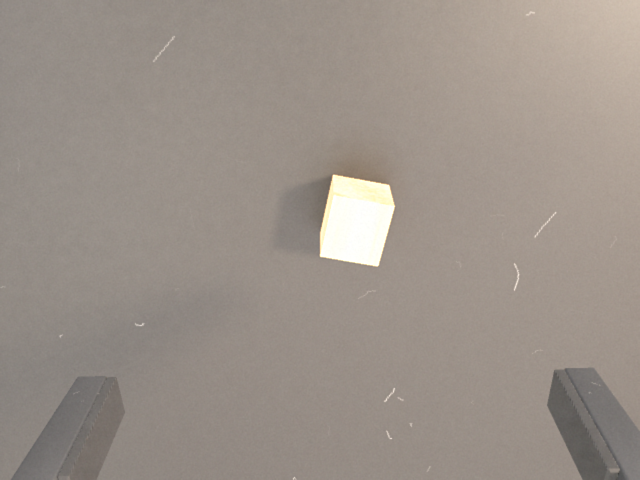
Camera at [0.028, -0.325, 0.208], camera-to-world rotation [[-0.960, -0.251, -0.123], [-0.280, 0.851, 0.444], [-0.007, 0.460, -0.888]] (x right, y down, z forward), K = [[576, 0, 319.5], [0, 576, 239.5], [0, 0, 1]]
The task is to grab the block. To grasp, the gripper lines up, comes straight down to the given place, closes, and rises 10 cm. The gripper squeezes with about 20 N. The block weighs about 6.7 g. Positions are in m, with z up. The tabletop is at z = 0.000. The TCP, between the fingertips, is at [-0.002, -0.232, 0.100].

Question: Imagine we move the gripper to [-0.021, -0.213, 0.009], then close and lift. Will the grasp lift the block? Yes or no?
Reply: No

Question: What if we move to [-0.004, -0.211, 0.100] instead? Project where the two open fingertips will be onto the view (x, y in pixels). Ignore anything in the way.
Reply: [118, 453] and [520, 447]
